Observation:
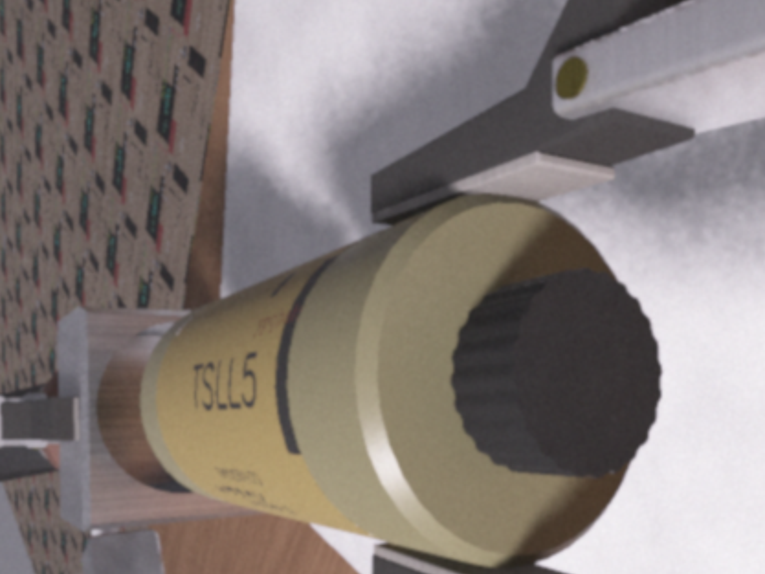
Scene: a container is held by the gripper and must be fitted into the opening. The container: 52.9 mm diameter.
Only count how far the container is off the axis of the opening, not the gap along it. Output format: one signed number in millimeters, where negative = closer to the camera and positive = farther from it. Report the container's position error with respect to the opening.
-3.7
